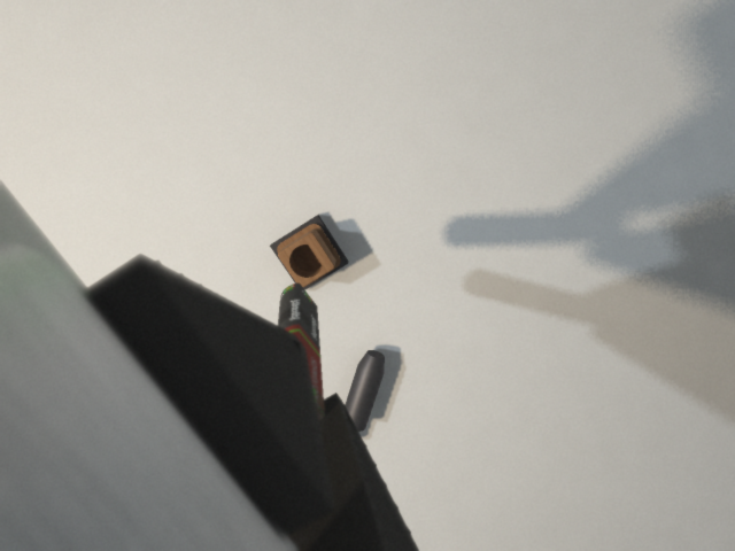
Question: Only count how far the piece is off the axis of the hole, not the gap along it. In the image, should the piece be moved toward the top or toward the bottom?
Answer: Top
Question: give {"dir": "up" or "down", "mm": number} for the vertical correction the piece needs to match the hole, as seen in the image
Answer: {"dir": "up", "mm": 3}
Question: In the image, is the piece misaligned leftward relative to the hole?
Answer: No
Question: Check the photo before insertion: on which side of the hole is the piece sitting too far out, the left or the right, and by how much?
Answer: The right, 2 mm
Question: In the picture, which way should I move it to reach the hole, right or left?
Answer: left
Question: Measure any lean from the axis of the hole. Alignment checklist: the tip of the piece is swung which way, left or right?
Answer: left
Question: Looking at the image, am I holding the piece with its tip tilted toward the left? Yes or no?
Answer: Yes
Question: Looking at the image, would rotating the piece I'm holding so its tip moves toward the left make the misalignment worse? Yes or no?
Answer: Yes
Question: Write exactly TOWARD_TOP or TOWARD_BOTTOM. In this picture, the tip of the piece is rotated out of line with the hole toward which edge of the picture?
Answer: TOWARD_TOP
